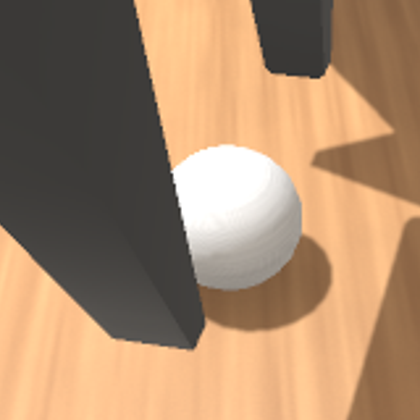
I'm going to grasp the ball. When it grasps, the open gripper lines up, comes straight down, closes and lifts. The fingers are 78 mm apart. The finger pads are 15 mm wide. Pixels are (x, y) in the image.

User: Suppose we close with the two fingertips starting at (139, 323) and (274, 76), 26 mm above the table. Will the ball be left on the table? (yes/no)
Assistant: yes
